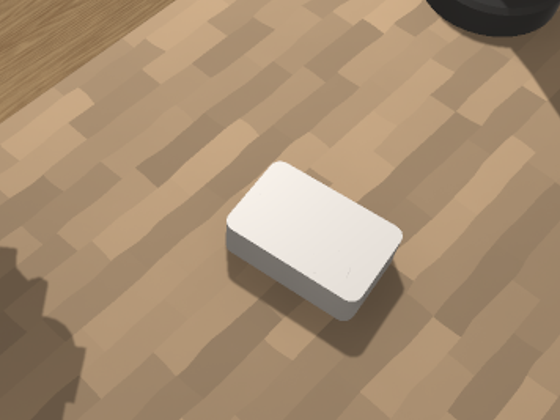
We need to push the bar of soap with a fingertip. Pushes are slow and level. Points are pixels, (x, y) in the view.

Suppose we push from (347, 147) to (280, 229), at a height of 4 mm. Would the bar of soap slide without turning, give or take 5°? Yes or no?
No
